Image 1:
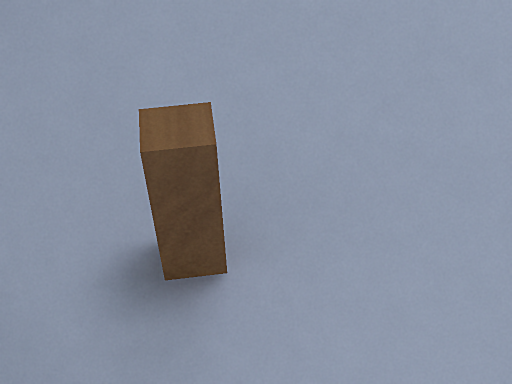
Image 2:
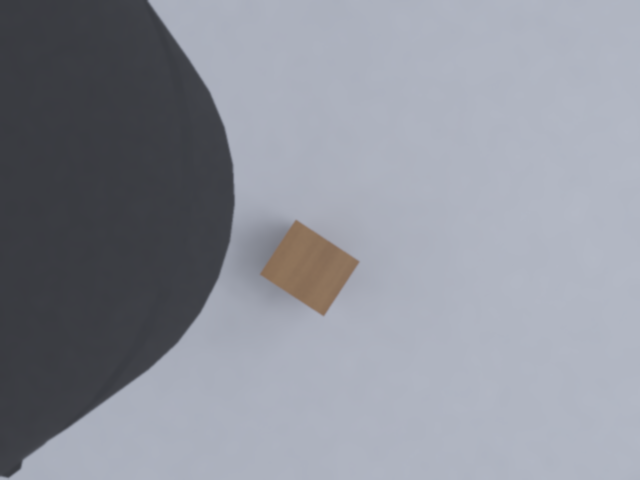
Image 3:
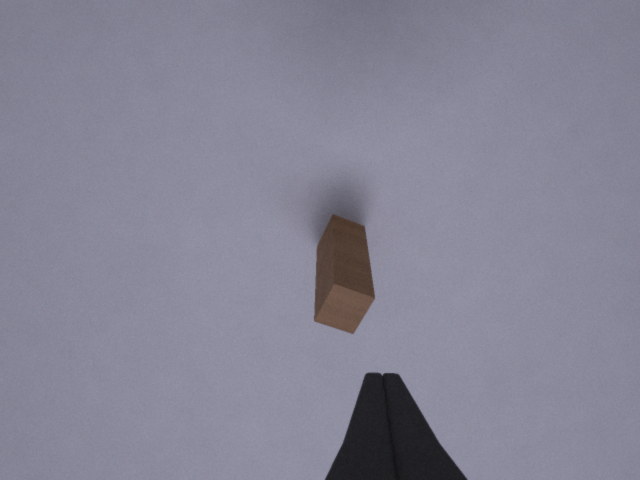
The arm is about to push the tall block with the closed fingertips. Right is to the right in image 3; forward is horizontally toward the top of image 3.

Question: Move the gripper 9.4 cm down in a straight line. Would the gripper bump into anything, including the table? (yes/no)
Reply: no
